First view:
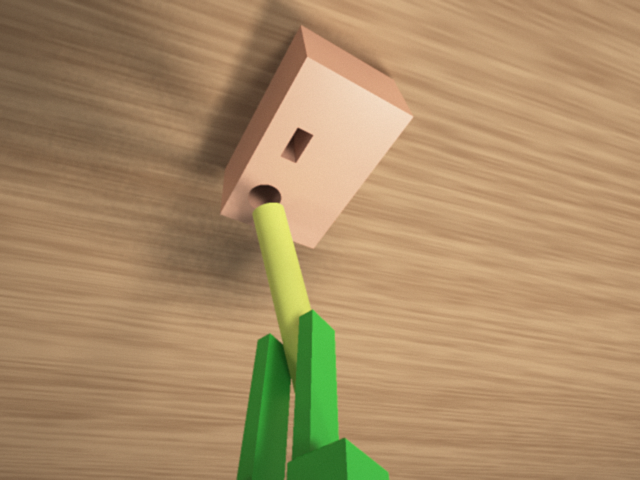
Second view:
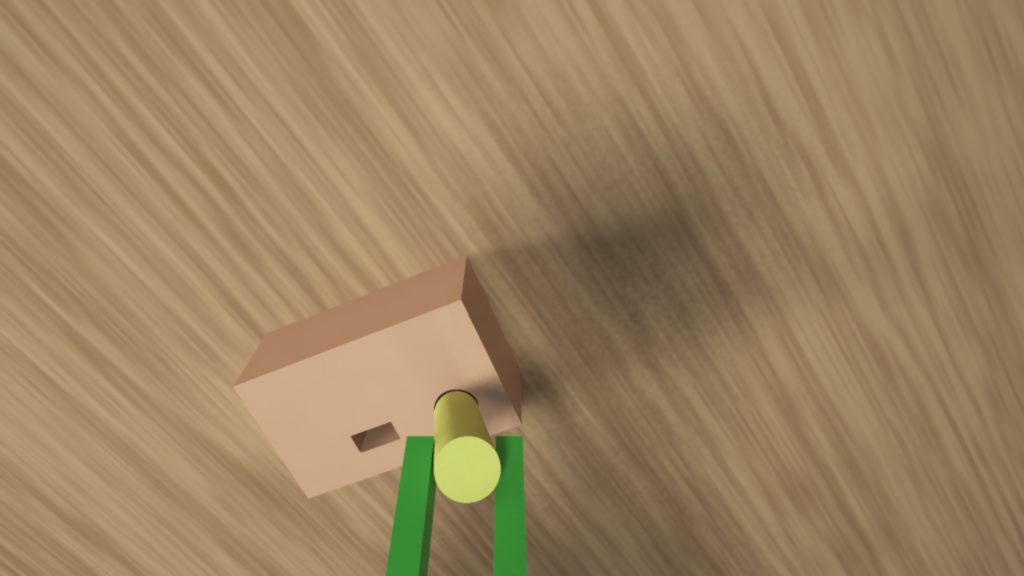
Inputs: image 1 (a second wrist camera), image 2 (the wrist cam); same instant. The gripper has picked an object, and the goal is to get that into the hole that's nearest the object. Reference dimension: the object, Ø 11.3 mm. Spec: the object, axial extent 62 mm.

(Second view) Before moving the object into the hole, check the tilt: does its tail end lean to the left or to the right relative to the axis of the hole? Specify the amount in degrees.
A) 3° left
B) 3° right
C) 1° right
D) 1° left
B
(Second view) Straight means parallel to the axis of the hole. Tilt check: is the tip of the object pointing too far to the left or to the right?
left
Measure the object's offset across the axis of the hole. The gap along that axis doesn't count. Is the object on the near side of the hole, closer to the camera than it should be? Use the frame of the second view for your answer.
Yes
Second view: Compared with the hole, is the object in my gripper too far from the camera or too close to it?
It's too close to the camera.
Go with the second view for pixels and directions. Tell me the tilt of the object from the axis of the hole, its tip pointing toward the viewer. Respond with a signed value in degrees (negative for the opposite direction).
-26
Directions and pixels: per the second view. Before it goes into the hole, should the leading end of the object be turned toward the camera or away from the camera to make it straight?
toward
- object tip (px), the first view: (268, 211)
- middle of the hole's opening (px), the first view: (264, 198)
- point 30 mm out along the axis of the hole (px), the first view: (265, 255)
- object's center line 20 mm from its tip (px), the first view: (281, 262)
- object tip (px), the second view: (456, 413)
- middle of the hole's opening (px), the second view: (456, 408)
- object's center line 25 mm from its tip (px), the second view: (460, 430)
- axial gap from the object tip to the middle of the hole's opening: 5 mm
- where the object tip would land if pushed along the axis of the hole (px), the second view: (458, 401)
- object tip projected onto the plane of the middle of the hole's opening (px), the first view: (268, 202)
